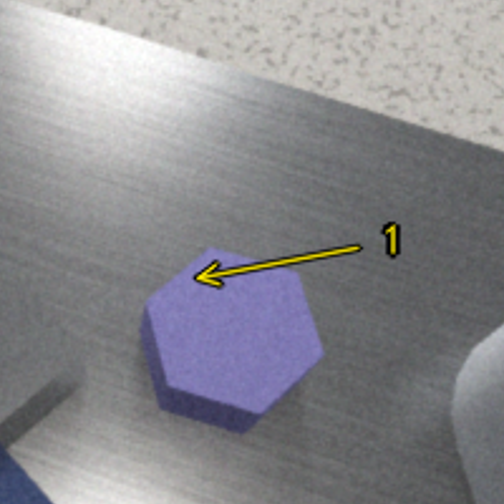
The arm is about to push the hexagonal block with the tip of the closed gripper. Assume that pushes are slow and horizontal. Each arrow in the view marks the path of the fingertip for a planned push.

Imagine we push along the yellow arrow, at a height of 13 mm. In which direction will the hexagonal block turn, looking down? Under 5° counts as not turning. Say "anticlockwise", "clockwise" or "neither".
anticlockwise
